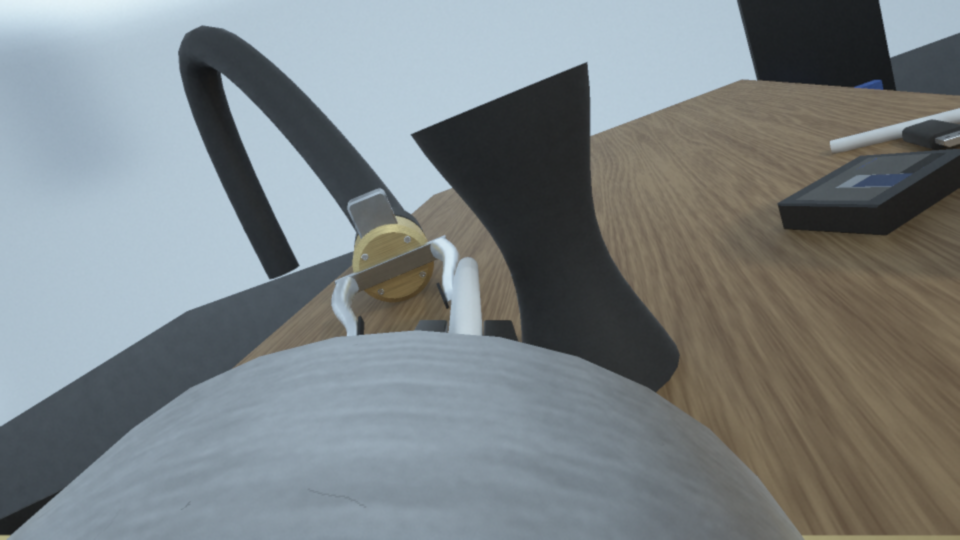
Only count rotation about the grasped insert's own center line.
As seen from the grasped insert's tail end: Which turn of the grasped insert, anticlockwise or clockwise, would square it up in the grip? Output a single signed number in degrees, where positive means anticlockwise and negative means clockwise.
18
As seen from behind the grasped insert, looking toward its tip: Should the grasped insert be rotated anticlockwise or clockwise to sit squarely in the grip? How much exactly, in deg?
18 degrees anticlockwise
